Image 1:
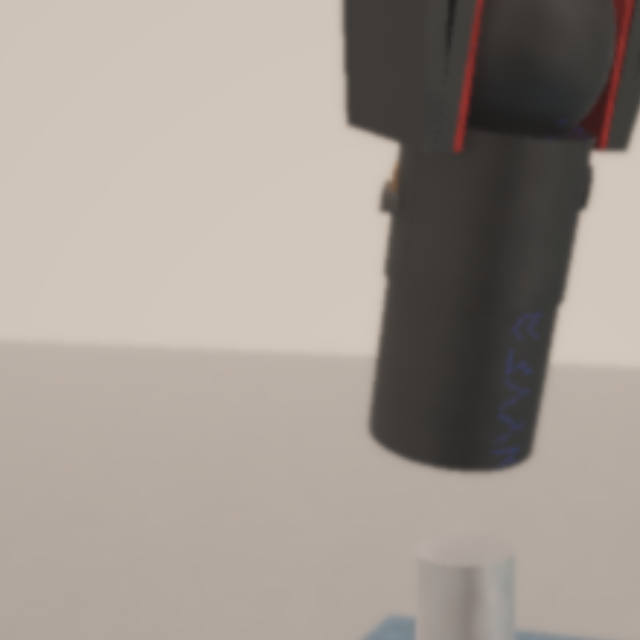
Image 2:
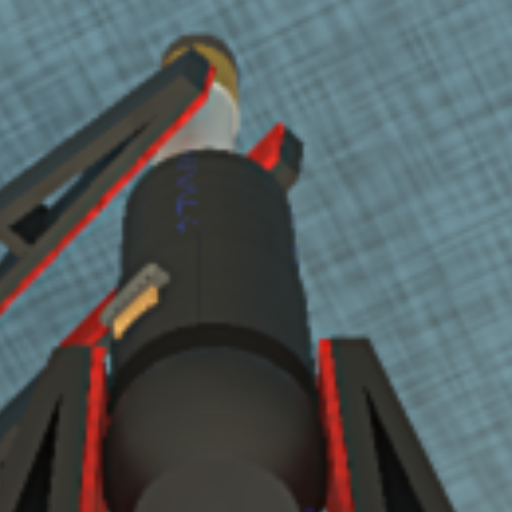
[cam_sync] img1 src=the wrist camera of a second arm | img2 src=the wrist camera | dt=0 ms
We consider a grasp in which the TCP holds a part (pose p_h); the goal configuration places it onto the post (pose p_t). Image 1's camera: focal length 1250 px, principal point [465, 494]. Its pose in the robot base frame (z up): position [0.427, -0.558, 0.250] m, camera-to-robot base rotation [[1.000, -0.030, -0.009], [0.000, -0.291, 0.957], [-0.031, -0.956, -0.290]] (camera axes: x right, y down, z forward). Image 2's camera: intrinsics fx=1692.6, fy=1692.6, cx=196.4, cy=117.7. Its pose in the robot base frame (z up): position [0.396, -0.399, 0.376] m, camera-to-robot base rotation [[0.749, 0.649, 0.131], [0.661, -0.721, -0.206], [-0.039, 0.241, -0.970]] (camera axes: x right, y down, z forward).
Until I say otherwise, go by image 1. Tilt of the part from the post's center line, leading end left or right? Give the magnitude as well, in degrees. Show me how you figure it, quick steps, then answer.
Leading end at [450, 439]
30 mm back along its center line: [498, 126]
If it were straight, that would be at [449, 119]
The difference has a component of 48.9 px right
At about 11.16 px/mm, that's 48.9 / 11.16 = 4.4 mm
Its tail end leans asin(4.4 / 30) = 8° that way, so its leading end points left
Answer: 8 degrees left
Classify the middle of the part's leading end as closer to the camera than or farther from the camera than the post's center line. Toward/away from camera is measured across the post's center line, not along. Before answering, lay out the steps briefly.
Image 1: leading end at [450, 439], post at [465, 549]
Image 2: leading end at [207, 222], post at [191, 230]
Let g be the gap along the axis, d the offset away from image 1's camera, and s the offset to the right in image 1
s ≈ -1.4 mm
In image 1 it looks 10.8 mm out along the axis: 0.95 g + 0.33 d = 10.8
In image 2 it looks -0.9 mm out along the axis: 0.32 g - 0.74 d + 0.59 s = -0.9
Solving: g = 9.9 mm, d = 4.4 mm
Answer: Farther
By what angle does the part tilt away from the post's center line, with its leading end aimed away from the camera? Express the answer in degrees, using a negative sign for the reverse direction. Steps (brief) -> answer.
If it were straight, the part would be seen about 76° from end-on
It's seen about 68° from end-on
Its tail end leans 76 - 68 = 8° closer to the camera, so its leading end points farther from the camera
Answer: 8
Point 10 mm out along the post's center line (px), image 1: [465, 449]
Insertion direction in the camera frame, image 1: [0.00, 0.96, 0.28]
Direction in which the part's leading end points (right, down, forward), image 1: [-0.15, 0.90, 0.41]
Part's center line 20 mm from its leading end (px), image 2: [211, 338]
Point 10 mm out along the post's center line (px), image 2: [189, 263]
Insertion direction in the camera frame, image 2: [0.01, -0.26, 0.97]
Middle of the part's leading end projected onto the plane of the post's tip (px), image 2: [208, 191]
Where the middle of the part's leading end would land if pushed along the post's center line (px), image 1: [450, 535]
